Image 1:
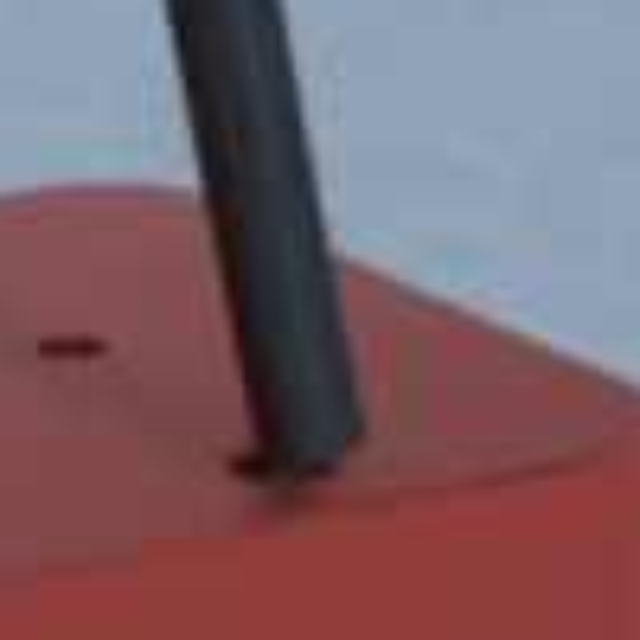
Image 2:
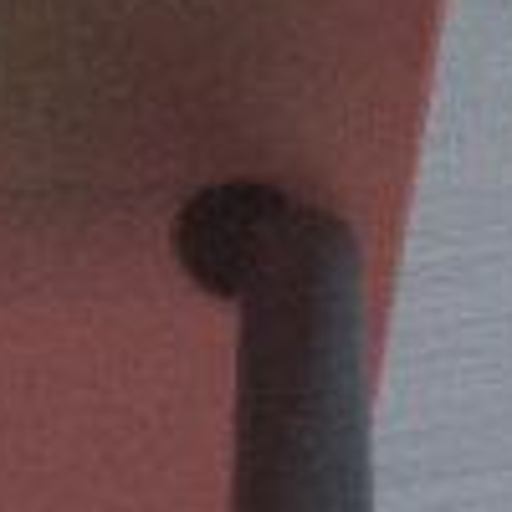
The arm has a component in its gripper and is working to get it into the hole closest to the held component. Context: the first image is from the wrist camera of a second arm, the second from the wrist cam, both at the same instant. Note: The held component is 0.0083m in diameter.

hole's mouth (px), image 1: (282,461)
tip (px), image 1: (311,444)
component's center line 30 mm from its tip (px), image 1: (234,57)
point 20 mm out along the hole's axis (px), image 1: (281,203)
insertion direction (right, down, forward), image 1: [0.03, 0.94, 0.33]
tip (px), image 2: (302,261)
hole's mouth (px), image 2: (241,244)
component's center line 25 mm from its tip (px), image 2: (302,470)
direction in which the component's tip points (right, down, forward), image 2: [0.00, -0.37, 0.93]
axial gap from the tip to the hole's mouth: 2 mm
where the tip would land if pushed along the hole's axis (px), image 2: (298,249)
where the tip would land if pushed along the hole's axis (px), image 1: (311,475)
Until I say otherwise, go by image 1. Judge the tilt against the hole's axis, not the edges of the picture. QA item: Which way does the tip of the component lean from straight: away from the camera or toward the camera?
The tip leans 2° away from the camera.
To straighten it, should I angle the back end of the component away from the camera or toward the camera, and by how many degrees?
Away from the camera, 2 degrees
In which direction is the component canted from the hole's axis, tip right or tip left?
right
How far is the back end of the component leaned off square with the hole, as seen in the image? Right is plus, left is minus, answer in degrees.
-11°
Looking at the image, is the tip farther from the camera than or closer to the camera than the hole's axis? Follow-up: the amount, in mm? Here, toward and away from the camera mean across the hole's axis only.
closer, 3 mm
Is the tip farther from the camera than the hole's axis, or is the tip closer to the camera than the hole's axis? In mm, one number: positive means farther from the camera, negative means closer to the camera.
-3
